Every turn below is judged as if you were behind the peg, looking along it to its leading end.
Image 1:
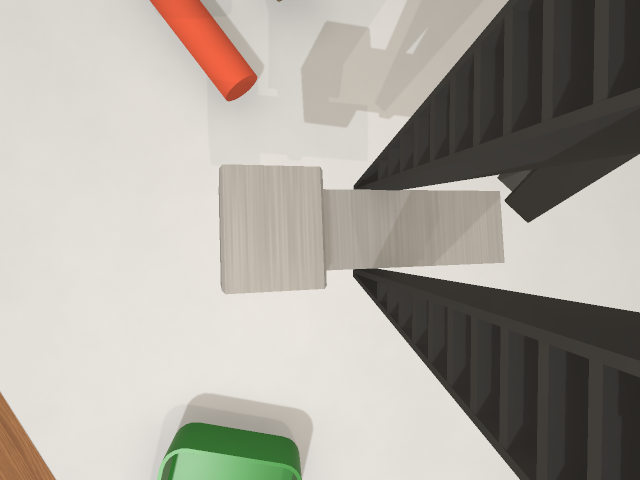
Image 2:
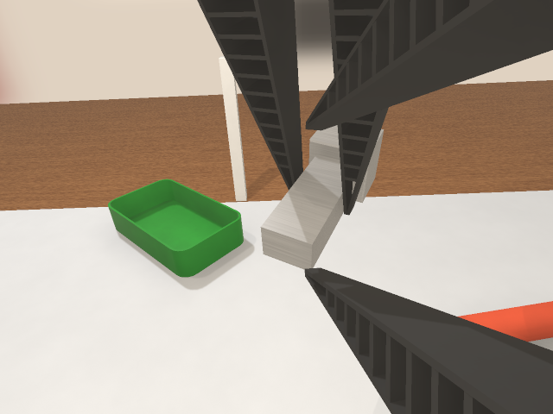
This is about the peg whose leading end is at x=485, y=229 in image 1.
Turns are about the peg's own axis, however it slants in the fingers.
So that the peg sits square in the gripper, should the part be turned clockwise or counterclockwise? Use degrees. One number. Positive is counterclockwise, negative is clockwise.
-5
